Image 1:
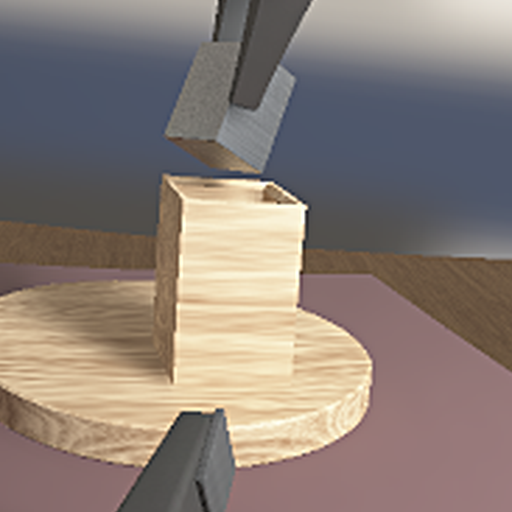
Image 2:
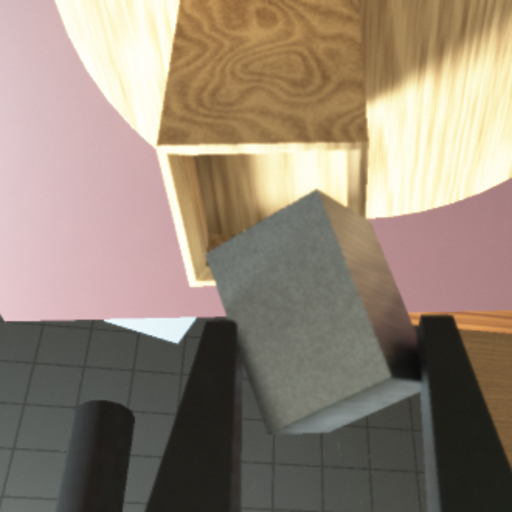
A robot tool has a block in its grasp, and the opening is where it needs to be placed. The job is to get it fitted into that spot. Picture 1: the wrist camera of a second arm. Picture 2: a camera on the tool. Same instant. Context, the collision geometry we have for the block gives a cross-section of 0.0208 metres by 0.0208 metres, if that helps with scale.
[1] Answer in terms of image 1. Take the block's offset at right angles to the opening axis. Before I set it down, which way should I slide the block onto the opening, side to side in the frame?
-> Right

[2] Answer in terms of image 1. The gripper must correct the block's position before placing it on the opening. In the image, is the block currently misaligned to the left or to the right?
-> To the left

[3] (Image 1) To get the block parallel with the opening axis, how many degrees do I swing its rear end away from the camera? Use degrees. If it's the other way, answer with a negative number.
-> -24

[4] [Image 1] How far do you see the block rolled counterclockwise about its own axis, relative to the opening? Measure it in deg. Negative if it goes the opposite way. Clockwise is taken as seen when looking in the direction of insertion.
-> 30

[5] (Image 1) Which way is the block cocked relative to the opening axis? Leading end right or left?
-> Left

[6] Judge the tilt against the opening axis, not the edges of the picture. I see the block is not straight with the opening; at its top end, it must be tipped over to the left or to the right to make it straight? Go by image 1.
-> It must be tipped to the left.

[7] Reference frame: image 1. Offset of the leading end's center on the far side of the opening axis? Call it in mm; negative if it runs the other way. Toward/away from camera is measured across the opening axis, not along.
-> 3

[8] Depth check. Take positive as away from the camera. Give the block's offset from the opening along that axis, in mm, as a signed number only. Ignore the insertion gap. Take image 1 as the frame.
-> +3

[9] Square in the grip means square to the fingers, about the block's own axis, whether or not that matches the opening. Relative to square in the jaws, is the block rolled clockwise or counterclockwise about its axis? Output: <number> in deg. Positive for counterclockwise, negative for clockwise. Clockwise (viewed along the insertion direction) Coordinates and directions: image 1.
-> 27

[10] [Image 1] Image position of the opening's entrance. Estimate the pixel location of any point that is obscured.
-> (230, 190)

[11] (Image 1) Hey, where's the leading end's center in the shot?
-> (212, 155)

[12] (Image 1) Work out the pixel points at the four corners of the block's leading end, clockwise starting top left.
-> (163, 136), (215, 141), (262, 173), (210, 167)

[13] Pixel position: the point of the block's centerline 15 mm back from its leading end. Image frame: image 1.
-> (230, 106)

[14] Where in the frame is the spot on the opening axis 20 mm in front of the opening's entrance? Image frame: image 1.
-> (237, 118)

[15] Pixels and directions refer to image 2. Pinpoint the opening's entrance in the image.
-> (270, 221)

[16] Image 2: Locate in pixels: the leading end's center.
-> (291, 236)

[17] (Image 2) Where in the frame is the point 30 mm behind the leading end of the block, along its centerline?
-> (356, 407)

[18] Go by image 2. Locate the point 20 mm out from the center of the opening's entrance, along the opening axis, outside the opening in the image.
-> (267, 311)

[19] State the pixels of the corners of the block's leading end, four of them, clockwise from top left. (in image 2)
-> (204, 253), (316, 187), (370, 221), (271, 276)

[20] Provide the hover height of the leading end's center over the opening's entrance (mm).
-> 9 mm

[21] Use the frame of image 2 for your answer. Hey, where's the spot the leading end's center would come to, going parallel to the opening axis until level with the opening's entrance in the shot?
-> (291, 199)

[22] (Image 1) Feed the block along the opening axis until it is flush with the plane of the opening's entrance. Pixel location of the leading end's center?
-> (209, 186)
